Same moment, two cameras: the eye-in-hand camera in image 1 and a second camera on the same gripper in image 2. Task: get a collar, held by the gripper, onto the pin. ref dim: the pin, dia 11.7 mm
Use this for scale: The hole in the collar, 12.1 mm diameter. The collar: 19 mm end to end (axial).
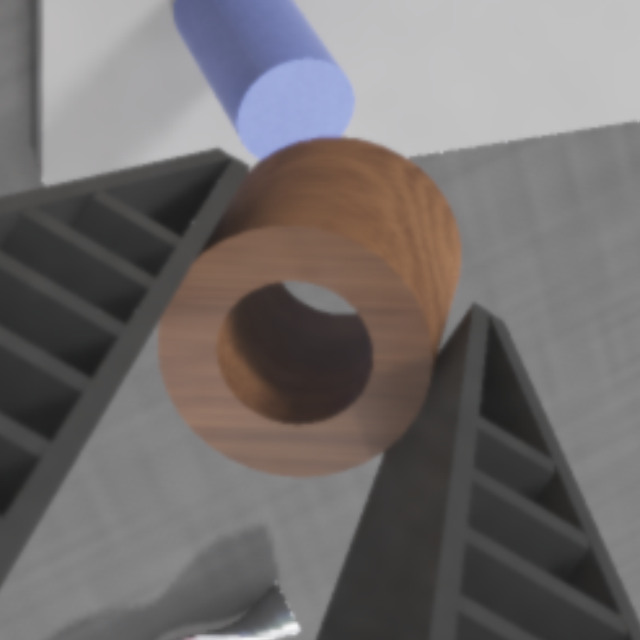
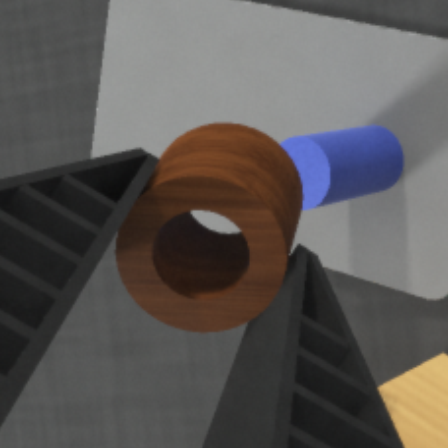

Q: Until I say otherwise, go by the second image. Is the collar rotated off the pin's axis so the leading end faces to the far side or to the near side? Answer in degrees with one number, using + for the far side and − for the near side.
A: +24.9
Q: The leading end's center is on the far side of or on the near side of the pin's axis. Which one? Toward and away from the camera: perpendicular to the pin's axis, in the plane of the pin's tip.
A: near side
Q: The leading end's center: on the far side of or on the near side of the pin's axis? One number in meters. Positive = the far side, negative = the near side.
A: -0.0033
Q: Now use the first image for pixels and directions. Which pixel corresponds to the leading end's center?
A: (340, 249)
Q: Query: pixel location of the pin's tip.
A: (296, 112)
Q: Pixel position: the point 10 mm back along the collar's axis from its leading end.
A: (318, 300)
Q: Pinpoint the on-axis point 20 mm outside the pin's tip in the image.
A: (368, 225)
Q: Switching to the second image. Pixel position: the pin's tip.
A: (299, 173)
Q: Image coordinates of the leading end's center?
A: (227, 193)
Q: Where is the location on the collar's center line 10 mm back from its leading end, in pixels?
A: (214, 223)
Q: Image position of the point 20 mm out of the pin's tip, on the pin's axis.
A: (218, 189)
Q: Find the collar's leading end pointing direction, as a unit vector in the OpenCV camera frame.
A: [0.00, -0.25, 0.97]
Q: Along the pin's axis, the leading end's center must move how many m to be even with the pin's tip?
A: 0.0222 m
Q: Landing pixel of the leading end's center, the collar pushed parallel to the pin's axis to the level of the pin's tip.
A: (317, 175)
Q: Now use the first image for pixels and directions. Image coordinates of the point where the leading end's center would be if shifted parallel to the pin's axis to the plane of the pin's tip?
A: (262, 121)
